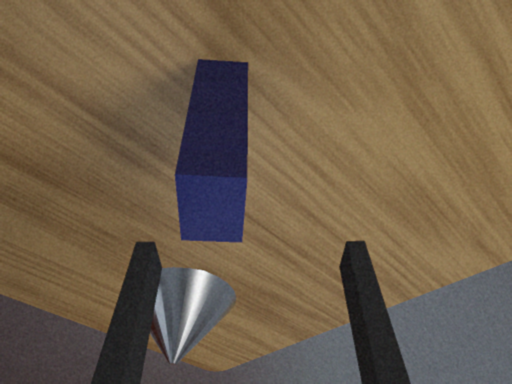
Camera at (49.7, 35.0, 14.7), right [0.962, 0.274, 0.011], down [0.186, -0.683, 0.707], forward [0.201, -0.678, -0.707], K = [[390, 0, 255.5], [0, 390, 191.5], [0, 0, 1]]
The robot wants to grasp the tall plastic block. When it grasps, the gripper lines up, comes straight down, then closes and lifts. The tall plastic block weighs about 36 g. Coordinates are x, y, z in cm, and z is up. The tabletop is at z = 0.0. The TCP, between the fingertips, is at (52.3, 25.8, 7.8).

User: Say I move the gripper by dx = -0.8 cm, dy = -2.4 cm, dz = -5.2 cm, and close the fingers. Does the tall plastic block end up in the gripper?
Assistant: No.

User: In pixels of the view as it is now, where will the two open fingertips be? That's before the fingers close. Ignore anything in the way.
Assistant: (153, 184) and (281, 184)

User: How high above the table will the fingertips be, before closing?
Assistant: 2.6 cm
